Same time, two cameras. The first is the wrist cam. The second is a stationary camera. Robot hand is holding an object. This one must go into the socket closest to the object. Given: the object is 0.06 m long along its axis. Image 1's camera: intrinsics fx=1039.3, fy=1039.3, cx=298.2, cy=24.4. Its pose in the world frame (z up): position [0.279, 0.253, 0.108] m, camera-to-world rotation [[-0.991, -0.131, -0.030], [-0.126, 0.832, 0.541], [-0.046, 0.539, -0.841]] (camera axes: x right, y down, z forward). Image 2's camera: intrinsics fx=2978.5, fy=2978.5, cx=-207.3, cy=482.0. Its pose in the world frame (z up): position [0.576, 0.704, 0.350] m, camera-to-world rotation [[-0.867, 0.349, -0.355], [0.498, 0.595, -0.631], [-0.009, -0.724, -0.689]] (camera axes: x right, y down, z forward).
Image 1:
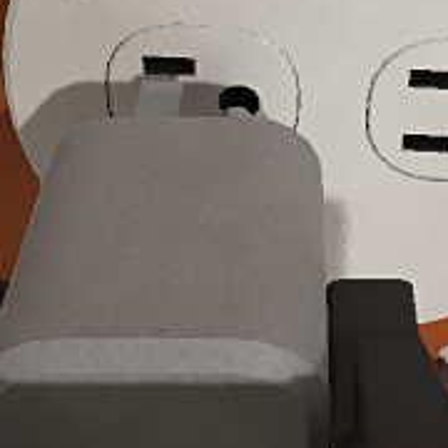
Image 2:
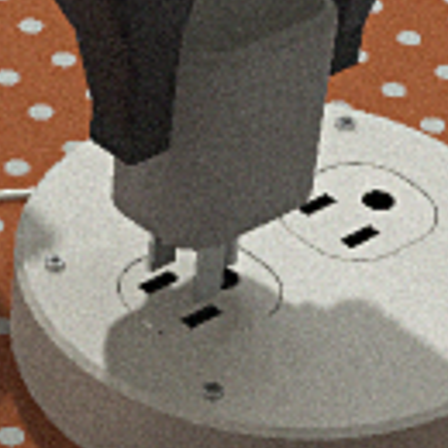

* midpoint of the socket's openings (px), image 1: (202, 100)
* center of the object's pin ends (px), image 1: (199, 117)
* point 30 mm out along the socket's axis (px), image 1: (175, 233)
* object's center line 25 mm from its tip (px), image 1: (183, 225)
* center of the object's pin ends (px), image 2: (202, 272)
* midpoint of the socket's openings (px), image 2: (200, 289)
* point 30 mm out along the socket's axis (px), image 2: (213, 166)
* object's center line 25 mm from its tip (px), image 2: (214, 165)
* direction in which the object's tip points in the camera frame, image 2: [-0.01, 0.76, 0.65]
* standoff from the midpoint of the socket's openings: 4.2 mm
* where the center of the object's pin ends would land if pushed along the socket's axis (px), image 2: (200, 289)
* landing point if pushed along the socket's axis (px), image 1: (202, 101)
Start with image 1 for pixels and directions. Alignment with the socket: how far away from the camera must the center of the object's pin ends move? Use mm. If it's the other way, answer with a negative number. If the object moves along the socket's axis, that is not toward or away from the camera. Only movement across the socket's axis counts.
-0.1
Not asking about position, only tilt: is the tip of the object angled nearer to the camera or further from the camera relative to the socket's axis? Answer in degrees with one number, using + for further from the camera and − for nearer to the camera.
+3
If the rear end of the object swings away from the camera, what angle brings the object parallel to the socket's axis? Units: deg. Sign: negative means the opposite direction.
+3
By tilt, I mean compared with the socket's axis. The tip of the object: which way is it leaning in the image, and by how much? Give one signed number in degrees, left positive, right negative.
2°
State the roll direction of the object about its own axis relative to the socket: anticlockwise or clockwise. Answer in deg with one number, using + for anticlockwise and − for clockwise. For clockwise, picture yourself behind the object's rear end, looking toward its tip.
+2
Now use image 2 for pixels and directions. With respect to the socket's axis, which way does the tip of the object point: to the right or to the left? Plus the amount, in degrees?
0°
